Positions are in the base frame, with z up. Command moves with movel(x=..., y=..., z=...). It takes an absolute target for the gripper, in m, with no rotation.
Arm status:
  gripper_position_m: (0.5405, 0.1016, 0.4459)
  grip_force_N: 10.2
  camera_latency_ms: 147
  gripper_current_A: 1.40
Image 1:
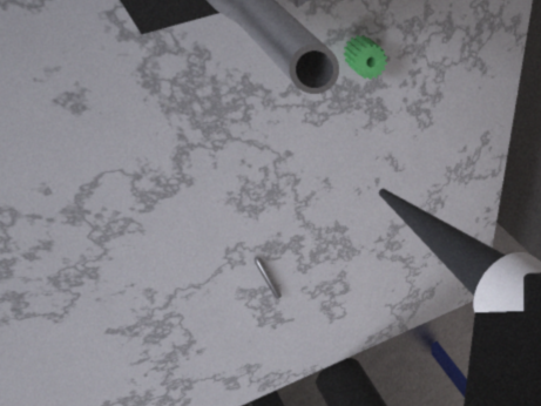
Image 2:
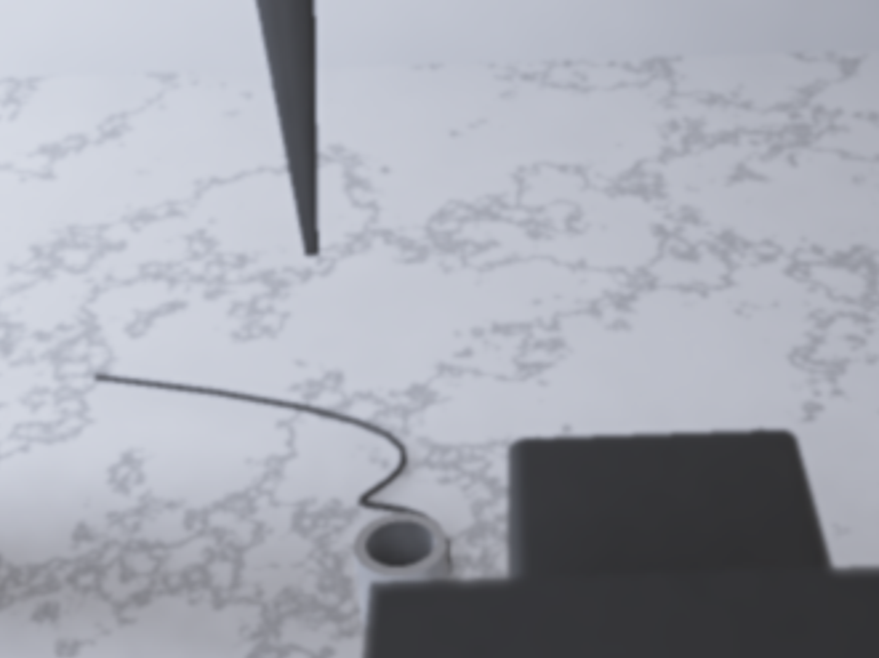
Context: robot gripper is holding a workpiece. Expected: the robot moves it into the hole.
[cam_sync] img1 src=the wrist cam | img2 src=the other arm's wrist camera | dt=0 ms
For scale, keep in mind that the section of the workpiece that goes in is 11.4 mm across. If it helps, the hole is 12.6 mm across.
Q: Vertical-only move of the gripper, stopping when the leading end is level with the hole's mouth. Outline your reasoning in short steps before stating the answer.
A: Now at (0.5405, 0.1016, 0.4459)
Move by (0.0000, 0.0000, -0.0642)
x: 0.5405 + 0.0000 = 0.5405
y: 0.1016 + 0.0000 = 0.1016
z: 0.4459 - 0.0642 = 0.3817
=> movel(x=0.5405, y=0.1016, z=0.3817)
